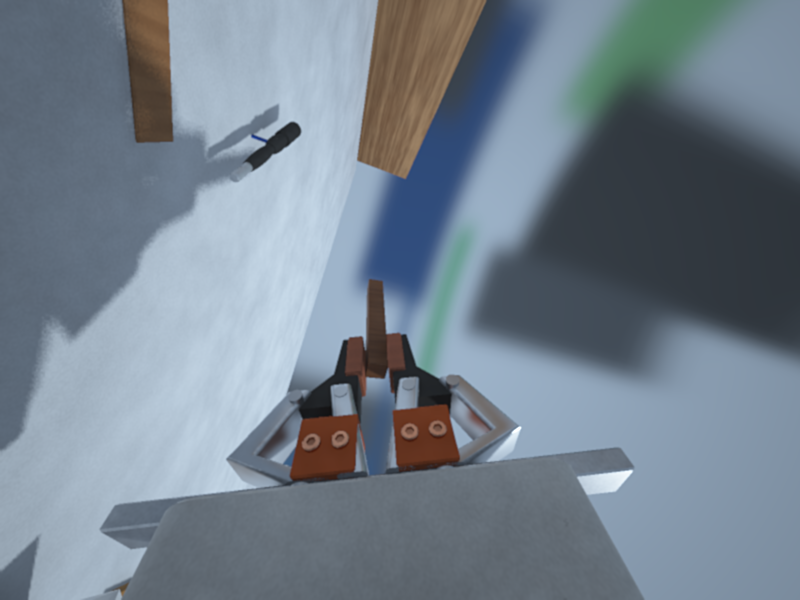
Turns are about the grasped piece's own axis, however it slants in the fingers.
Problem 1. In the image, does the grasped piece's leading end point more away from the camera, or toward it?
Away

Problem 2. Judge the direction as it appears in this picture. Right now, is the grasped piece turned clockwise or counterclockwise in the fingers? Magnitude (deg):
15.8° clockwise

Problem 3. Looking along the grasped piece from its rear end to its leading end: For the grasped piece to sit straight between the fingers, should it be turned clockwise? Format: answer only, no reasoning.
No
